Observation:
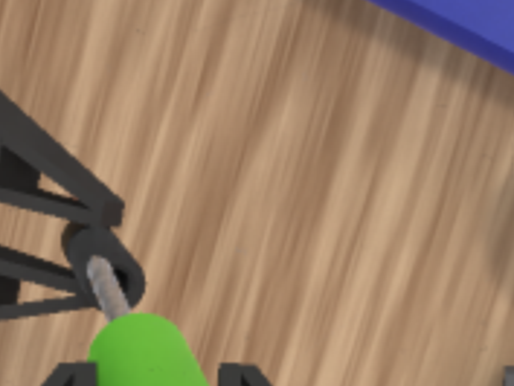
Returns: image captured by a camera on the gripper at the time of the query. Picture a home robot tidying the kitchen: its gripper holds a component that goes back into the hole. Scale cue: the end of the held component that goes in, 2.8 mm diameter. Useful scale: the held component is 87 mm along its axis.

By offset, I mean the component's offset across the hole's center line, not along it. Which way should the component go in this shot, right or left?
It should go right.
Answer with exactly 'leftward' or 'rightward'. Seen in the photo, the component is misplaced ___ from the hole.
leftward
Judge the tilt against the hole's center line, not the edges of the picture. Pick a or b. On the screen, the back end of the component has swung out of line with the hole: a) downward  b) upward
a
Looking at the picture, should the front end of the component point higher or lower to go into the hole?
lower
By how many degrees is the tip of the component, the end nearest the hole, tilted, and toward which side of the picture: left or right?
2° to the left
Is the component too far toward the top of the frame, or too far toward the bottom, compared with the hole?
Too far toward the top
